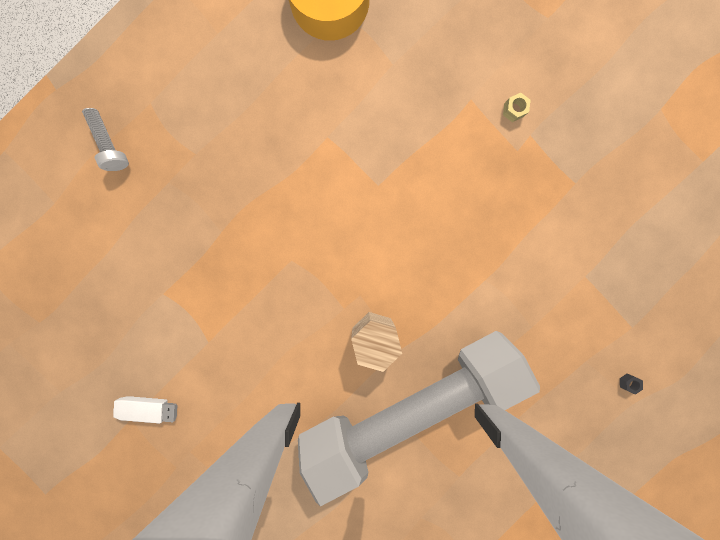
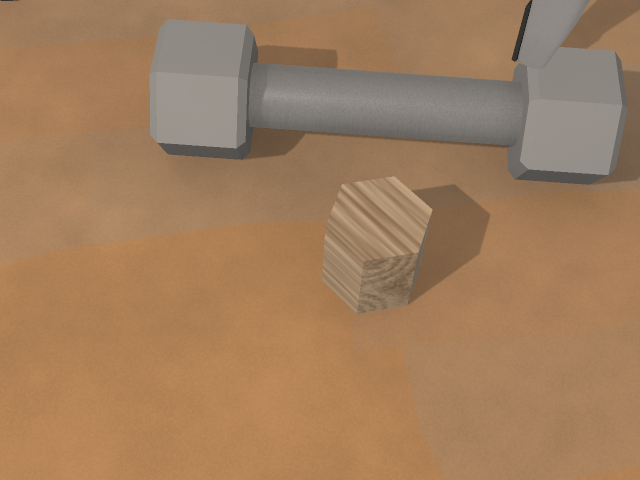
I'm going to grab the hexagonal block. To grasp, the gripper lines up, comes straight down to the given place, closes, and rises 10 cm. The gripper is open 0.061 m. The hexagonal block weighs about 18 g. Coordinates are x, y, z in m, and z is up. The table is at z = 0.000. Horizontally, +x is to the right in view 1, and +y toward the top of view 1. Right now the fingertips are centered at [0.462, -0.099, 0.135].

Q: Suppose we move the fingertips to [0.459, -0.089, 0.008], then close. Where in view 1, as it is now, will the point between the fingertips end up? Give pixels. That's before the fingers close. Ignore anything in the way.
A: [369, 313]

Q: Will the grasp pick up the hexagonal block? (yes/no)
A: no
